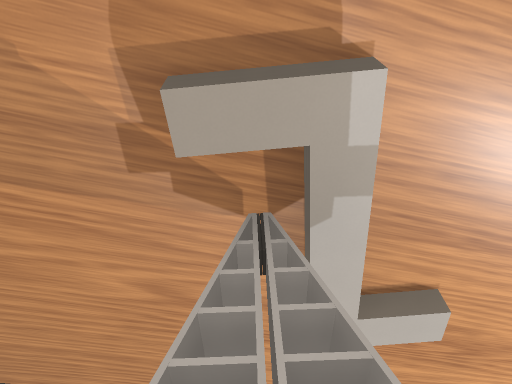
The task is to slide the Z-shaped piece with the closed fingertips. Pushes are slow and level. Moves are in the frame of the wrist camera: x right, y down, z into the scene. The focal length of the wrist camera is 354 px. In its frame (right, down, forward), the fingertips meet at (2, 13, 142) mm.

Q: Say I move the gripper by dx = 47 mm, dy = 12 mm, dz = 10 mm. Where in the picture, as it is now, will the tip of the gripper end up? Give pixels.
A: (368, 250)

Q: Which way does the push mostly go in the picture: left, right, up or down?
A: right

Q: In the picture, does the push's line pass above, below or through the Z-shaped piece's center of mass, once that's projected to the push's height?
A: Through it

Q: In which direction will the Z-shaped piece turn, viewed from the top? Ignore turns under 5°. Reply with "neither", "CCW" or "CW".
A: neither

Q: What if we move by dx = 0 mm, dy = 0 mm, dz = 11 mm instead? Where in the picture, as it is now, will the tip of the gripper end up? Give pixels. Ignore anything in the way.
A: (259, 223)
